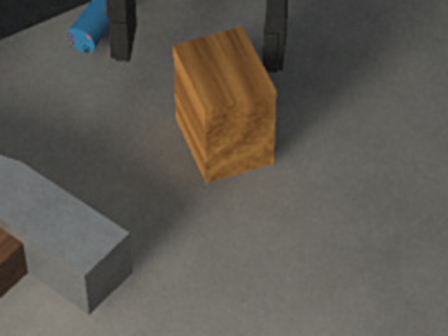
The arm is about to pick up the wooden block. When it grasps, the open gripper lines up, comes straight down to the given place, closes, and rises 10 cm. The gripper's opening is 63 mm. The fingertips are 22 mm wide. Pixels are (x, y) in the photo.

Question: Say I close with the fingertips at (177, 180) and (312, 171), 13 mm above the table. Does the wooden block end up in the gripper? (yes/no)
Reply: no
